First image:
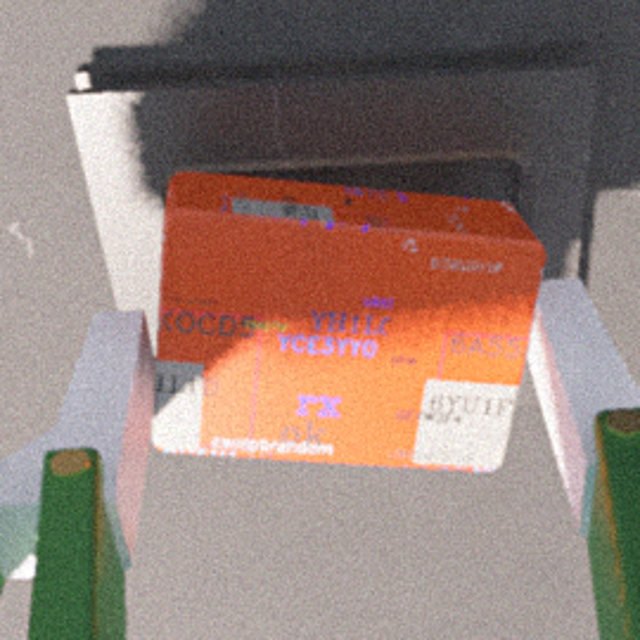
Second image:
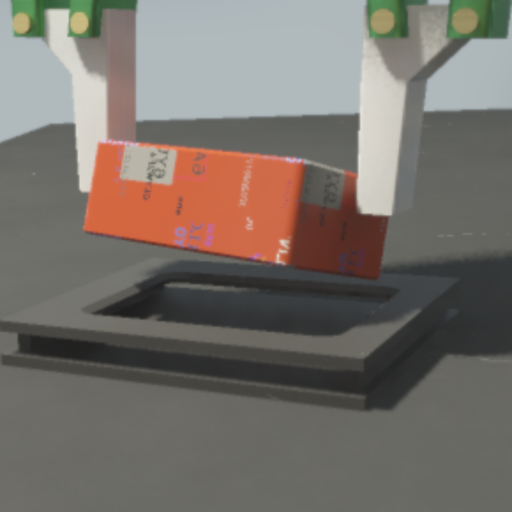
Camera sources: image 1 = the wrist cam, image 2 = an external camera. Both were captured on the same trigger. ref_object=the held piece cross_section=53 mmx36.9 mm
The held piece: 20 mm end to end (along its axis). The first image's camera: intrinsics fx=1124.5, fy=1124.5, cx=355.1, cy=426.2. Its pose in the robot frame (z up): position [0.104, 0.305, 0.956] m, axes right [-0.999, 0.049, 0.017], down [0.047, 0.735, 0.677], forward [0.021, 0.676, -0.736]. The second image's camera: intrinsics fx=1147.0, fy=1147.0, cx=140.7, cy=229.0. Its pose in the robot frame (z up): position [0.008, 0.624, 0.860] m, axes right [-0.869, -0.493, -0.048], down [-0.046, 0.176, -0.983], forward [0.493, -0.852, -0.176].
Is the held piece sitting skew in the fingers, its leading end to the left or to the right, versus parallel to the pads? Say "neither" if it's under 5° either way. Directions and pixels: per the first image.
neither
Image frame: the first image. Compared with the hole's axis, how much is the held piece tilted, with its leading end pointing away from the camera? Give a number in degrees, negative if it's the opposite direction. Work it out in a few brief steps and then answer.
If it were straight, the held piece would be seen about 36° from end-on
It's seen about 22° from end-on
Its tail end leans 36 - 22 = 14° nearer to the camera, so its leading end points further from the camera
Answer: 14
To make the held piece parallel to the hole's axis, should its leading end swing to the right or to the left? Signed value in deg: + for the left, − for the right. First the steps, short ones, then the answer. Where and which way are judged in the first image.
Leading end at [333, 299]
20 mm back along its center line: [345, 350]
If it were straight, that would be at [334, 381]
The difference has a component of 11.3 px to the right
At about 6.95 px/mm, that's 11.3 / 6.95 = 1.6 mm
Its tail end leans asin(1.6 / 20) = 5° that way, so its leading end points to the left
Answer: -5
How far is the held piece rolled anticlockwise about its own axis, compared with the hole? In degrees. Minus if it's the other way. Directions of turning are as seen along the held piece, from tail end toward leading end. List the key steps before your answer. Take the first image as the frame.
Across its leading end, its midline runs from [168, 286] to [492, 312]
Matched to the hole, that would run from [170, 315] to [495, 284]
So it's rolled about 11° clockwise
Answer: -11
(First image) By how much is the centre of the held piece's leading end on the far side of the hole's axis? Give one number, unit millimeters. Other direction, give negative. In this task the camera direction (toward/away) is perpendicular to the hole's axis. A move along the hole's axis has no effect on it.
-0.8
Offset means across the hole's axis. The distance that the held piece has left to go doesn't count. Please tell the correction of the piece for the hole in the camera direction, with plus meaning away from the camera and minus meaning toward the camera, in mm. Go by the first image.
+0.8 mm
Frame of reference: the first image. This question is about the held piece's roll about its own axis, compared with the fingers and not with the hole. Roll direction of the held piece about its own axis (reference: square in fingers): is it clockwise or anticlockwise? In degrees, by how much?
11° clockwise
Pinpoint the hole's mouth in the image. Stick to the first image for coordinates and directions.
[352, 271]
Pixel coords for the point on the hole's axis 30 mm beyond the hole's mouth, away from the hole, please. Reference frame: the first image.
[355, 390]
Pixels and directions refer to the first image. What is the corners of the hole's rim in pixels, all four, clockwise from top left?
[170, 178], [523, 159], [512, 353], [205, 368]
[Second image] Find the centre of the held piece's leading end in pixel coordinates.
[228, 256]
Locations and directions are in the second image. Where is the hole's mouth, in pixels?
[241, 300]
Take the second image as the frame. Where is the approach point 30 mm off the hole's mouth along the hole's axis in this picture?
[237, 157]
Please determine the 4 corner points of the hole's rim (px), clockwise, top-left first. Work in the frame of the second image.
[84, 311], [170, 272], [395, 289], [333, 334]
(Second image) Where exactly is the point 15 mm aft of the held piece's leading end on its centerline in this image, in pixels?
[240, 186]
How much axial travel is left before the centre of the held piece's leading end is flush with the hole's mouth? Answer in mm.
8.9 mm
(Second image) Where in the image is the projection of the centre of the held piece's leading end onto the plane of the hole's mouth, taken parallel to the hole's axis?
[230, 297]
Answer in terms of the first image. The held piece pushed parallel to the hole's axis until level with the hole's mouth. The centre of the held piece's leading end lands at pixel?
[333, 267]
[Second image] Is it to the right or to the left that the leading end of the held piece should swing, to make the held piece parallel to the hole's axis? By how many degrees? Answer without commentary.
11° right
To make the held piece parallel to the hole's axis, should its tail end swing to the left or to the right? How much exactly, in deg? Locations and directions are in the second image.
11° left
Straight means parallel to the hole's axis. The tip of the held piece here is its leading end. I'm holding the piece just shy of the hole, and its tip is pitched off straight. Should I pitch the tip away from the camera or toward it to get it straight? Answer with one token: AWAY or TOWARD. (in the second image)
AWAY
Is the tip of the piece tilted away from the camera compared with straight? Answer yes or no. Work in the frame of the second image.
no
